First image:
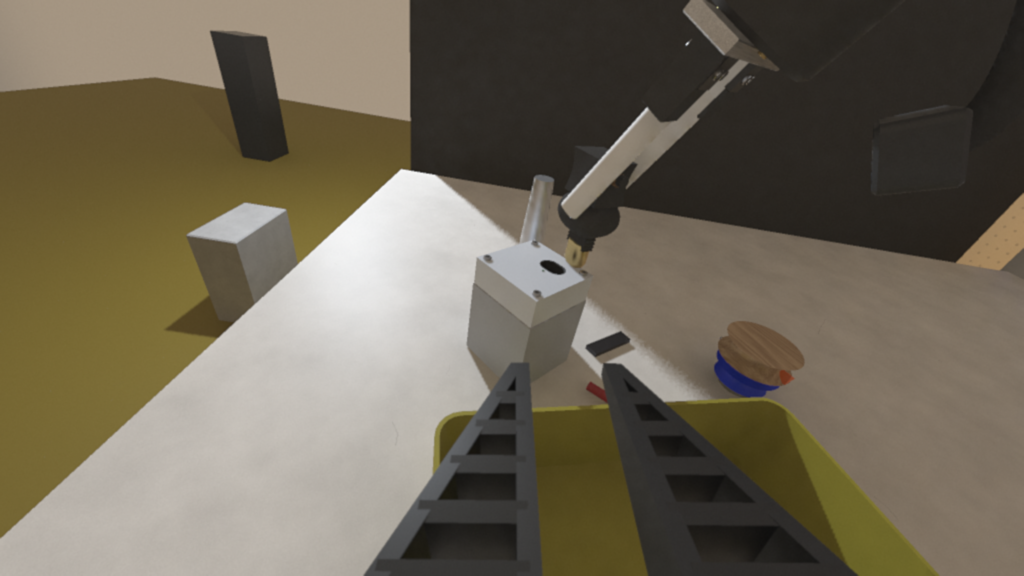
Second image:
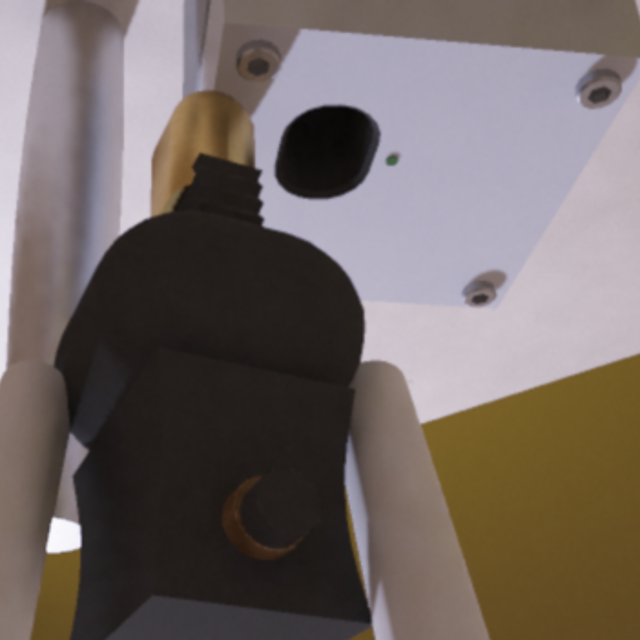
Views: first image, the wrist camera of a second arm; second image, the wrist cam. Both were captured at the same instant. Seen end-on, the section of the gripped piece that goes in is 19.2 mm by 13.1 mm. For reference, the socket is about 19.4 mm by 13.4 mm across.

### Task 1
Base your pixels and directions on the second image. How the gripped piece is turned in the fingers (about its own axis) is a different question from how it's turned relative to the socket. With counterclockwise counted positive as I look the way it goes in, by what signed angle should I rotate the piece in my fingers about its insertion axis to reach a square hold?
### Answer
22°
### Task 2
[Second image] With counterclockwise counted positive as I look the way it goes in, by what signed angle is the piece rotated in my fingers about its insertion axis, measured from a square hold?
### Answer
-22°
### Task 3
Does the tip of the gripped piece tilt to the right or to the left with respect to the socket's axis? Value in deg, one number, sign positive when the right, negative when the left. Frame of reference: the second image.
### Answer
0
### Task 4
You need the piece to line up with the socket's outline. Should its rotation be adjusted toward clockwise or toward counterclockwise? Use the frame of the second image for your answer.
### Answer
It should be adjusted toward counterclockwise.
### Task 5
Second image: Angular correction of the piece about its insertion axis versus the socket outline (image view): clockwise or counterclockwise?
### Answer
counterclockwise
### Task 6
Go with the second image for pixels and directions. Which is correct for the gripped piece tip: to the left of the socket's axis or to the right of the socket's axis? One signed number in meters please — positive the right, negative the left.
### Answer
-0.0189
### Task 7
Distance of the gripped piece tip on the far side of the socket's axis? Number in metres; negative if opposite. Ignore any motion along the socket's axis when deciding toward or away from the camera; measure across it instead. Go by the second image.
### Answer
-0.0076
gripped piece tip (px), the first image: (573,262)
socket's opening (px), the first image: (552,267)
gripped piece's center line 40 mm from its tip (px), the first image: (587,214)
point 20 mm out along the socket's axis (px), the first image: (558,243)
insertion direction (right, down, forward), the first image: [-0.15, 0.81, 0.56]
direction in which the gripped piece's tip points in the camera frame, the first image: [-0.15, 0.81, 0.57]
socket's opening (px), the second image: (326,154)
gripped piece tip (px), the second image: (202,128)
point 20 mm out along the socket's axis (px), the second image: (333,257)
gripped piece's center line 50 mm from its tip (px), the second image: (203,416)
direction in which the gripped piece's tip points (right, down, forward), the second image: [0.00, -0.88, 0.48]
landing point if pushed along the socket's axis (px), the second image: (202,127)
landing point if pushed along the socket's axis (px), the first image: (573,262)
